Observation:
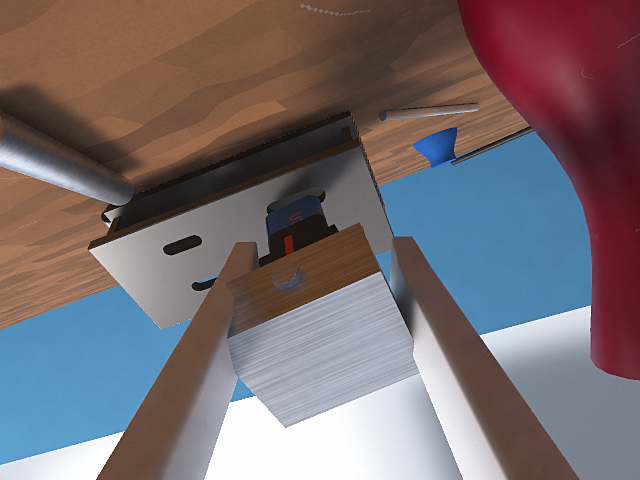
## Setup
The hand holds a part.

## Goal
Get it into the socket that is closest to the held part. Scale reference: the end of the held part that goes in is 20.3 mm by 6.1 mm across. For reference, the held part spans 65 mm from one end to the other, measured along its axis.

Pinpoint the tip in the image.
[292, 210]

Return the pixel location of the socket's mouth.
[296, 203]

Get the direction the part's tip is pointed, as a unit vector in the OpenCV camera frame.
[-0.17, -0.58, 0.80]

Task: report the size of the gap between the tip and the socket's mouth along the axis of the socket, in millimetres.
2.3 mm

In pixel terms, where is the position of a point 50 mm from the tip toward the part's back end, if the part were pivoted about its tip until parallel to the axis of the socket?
[299, 318]

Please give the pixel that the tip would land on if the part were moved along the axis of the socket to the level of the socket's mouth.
[291, 206]

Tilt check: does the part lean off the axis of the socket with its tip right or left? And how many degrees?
left, 5 deg

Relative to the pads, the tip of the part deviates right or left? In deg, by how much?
left, 9 deg

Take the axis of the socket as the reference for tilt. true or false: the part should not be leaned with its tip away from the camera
true

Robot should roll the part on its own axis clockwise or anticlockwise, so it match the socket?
clockwise

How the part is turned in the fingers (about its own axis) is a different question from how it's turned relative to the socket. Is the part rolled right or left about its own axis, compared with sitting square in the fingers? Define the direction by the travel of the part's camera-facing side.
left

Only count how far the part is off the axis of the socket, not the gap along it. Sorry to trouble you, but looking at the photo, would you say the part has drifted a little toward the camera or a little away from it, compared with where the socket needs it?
away

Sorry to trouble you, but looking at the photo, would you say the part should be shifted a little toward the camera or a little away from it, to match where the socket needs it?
toward
